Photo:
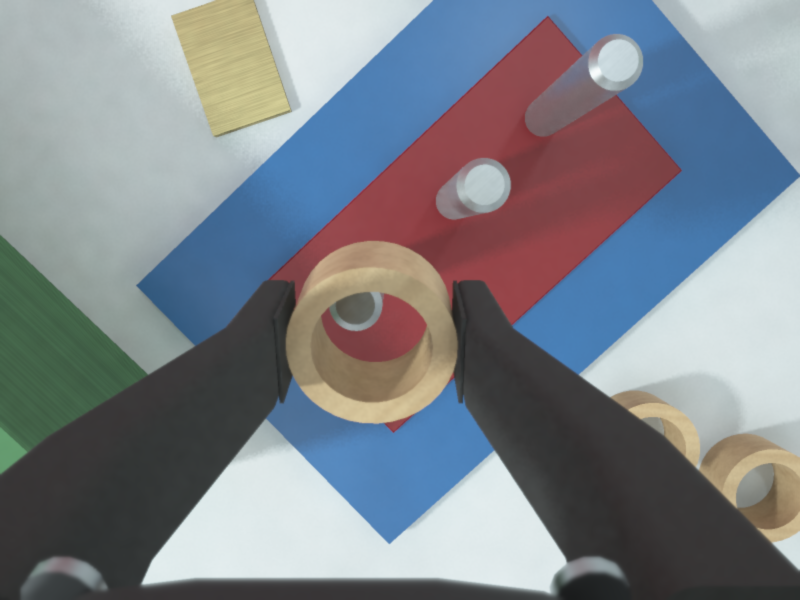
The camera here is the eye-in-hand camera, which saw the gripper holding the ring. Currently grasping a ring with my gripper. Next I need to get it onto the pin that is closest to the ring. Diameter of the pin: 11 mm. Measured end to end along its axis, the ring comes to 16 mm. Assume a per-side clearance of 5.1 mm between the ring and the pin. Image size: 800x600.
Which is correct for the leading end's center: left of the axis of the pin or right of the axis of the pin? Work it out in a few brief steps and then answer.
Leading end at [374, 313], pin at [355, 305]
Gap along the axis ≈ 5.5 mm
Pushed straight on, it lands at [375, 310]
Its miss has a component of 20.2 px right
Scale that way ≈ 4.9 px/mm
Offset = 20.2 / 4.9 = 4.1 mm
Final answer: Right

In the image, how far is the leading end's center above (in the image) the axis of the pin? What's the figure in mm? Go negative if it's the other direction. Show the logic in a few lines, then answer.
Leading end at [374, 313], pin at [355, 305]
Gap along the axis ≈ 5.5 mm
Pushed straight on, it lands at [375, 310]
Its miss has a component of 5.2 px down in the image
Scale that way ≈ 4.87 px/mm
Offset = 5.2 / 4.87 = 1.1 mm
Final answer: -1.1

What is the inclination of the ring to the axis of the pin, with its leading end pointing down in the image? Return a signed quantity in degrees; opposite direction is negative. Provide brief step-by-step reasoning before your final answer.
Leading end at [374, 313]
10 mm back along its center line: [373, 334]
If it were straight, that would be at [373, 320]
The difference has a component of 14.4 px down in the image
At about 5.47 px/mm, that's 14.4 / 5.47 = 2.6 mm
Its tail end leans asin(2.6 / 10) = 15° that way, so its leading end points up in the image
Final answer: -15
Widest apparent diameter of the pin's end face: 39 px
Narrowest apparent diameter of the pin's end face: 39 px
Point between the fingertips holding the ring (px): [374, 318]
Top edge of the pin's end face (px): [355, 285]
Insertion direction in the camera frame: [-0.01, -0.10, 0.99]
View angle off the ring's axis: 22°
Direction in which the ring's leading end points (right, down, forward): [0.00, -0.36, 0.93]
